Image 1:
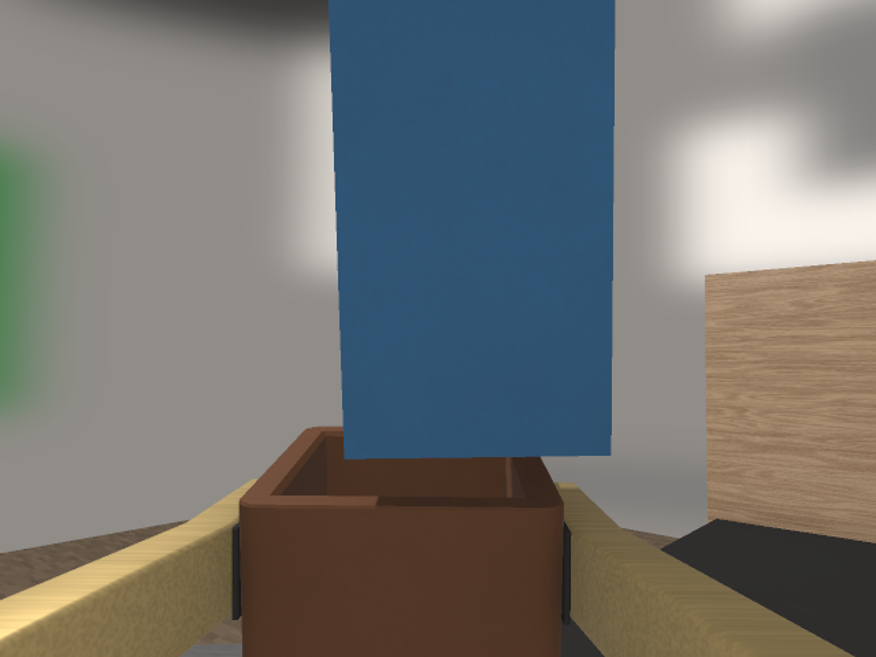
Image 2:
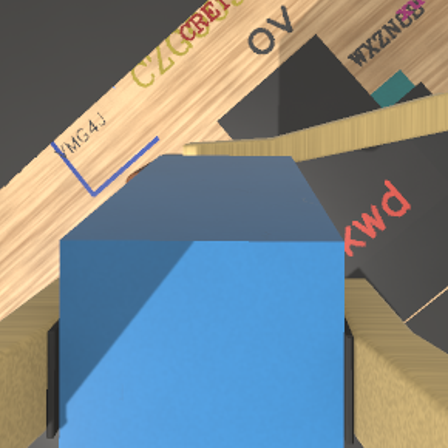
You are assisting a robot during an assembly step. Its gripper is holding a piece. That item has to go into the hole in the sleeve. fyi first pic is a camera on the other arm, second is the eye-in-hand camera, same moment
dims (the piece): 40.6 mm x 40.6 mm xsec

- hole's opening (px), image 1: (409, 458)
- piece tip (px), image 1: (472, 424)
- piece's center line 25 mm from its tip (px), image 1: (470, 288)
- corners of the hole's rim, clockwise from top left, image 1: (325, 431), (504, 433), (527, 495), (277, 493)
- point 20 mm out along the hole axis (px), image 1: (409, 357)
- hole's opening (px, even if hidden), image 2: (205, 254)
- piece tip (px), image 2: (225, 221)
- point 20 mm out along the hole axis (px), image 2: (201, 268)
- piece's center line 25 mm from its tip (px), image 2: (222, 239)
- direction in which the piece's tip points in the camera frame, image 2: [0.02, 0.00, 1.00]
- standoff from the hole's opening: 8 mm
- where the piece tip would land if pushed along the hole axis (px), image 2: (226, 216)
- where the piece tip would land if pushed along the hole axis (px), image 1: (471, 469)
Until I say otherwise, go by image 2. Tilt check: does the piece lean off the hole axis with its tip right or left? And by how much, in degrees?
1° left
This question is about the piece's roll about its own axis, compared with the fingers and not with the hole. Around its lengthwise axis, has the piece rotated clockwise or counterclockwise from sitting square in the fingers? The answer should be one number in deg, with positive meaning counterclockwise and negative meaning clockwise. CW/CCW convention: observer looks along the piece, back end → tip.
0
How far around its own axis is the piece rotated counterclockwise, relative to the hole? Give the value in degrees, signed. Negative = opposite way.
0
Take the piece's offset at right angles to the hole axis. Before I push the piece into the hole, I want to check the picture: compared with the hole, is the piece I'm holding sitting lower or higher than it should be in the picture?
higher
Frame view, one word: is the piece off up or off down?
up
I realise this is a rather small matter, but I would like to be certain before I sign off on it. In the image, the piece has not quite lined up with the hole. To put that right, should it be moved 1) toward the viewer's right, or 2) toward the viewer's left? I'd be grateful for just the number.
2
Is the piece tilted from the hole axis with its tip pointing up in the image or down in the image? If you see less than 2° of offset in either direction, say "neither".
neither
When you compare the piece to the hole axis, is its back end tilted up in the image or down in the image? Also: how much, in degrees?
1° down
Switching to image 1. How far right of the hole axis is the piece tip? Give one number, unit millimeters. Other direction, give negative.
12
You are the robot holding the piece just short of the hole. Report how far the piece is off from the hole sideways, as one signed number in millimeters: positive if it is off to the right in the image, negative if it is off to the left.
+12 mm
